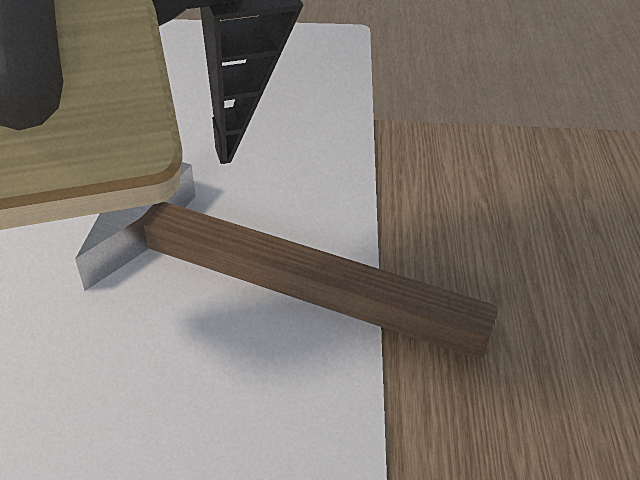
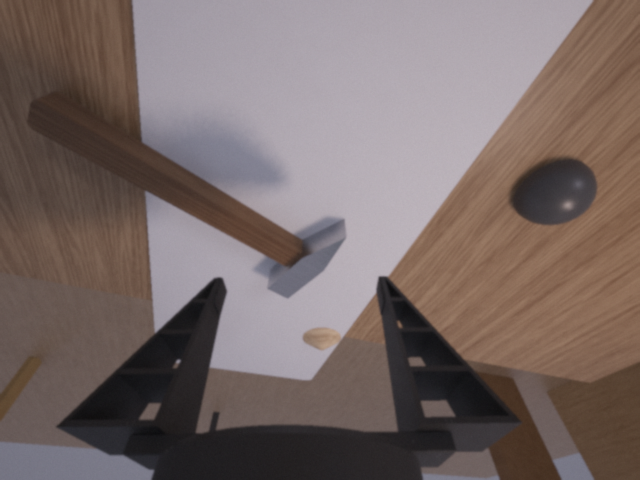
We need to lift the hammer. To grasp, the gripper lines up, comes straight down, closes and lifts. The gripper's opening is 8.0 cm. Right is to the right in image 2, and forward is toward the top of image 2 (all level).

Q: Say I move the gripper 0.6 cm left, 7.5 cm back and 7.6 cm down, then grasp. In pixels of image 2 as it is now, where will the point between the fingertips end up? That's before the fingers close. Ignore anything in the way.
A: (301, 270)

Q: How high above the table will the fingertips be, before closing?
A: 0.8 cm

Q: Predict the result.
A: It's held firmly, and lifts cleanly.

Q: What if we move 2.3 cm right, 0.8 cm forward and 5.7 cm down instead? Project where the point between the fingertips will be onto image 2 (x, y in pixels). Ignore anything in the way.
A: (339, 207)

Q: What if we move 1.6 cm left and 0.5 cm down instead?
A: (272, 277)

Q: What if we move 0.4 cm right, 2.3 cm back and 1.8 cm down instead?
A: (309, 284)

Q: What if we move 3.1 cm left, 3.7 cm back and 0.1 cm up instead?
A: (252, 323)
